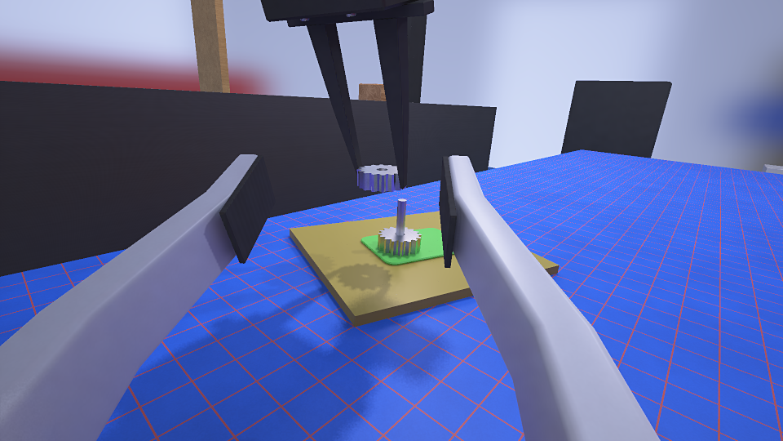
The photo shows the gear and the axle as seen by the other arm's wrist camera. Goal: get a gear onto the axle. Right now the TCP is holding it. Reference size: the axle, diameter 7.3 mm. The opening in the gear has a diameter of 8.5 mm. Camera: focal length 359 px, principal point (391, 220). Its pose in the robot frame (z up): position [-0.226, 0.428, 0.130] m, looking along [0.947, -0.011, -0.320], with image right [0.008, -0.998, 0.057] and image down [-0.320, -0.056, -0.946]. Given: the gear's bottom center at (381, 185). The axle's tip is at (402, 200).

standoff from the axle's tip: 16.1 mm
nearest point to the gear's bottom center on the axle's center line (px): (403, 180)
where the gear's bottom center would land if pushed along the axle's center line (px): (380, 206)
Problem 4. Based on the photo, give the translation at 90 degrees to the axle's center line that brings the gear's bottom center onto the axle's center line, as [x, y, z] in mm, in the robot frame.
[22.2, -16.9, 0.0]
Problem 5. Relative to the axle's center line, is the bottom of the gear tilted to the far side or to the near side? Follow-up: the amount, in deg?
1° to the far side
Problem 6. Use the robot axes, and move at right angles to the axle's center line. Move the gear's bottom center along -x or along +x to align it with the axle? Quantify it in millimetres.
Hard to tell from this view: probably between 20.0 mm +x and 34.0 mm +x. A closer look or another angle would help.
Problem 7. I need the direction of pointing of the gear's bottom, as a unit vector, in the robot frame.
[0.02, -0.03, -1.00]
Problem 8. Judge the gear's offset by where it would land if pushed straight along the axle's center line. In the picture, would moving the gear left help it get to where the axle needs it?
No
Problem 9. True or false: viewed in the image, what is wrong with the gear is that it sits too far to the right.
False
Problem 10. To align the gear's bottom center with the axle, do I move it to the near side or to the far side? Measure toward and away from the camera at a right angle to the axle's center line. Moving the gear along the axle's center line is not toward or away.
far side
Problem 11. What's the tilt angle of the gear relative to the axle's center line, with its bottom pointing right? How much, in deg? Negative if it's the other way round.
2
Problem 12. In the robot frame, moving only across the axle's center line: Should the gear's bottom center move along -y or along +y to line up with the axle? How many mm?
16.9 mm -y
